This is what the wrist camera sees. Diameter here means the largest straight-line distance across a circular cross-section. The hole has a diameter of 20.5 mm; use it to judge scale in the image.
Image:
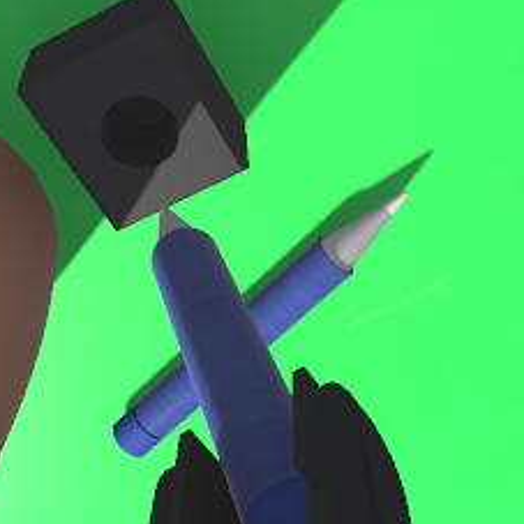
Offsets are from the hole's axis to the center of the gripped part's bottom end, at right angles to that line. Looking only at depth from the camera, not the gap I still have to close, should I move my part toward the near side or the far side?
Toward the near side.
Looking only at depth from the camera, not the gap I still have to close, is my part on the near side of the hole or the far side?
It's on the far side.
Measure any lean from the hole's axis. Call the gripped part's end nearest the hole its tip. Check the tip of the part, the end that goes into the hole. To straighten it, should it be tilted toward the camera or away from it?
Toward the camera
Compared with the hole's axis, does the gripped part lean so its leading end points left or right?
Left
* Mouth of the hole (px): (139, 132)
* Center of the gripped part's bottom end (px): (163, 207)
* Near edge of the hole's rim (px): (142, 96)
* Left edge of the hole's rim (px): (99, 129)
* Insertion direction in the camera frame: [-0.07, -0.58, 0.81]
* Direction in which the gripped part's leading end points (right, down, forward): [-0.26, -0.45, 0.86]
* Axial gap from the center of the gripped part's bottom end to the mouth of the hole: 22.6 mm
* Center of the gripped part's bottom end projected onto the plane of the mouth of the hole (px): (165, 163)
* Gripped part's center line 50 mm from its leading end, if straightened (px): (157, 332)
